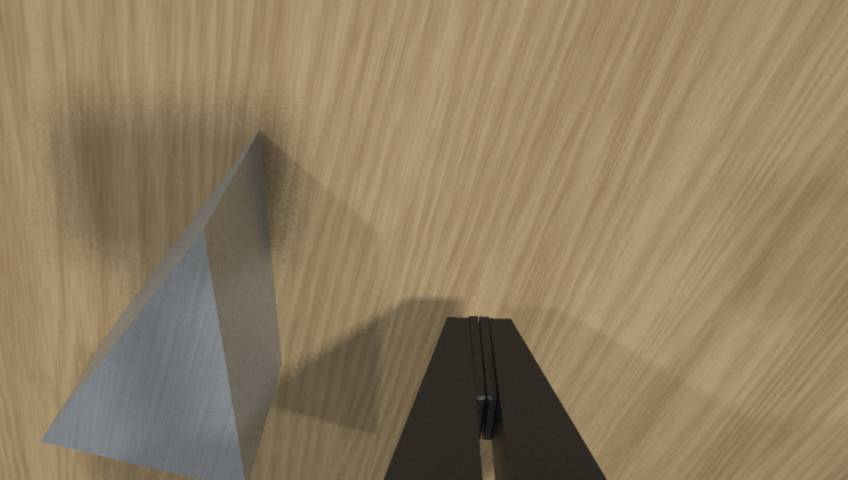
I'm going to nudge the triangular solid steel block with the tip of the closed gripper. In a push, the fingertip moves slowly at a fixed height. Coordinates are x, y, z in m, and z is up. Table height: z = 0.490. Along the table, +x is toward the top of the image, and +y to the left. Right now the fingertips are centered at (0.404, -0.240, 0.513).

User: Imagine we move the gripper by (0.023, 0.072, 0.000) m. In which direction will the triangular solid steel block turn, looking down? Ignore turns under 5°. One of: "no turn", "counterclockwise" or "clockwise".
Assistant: counterclockwise
